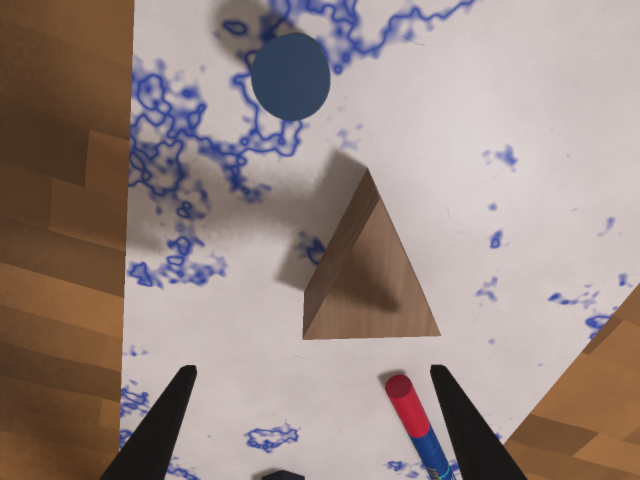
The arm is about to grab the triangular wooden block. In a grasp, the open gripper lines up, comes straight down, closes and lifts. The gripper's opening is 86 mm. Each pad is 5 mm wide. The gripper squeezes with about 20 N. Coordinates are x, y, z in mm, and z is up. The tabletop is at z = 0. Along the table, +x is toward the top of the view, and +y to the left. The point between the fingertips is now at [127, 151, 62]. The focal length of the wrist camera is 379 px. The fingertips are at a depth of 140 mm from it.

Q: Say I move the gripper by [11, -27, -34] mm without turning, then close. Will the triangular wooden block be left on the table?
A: No

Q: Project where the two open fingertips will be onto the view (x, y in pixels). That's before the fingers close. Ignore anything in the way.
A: [276, 287] and [474, 287]
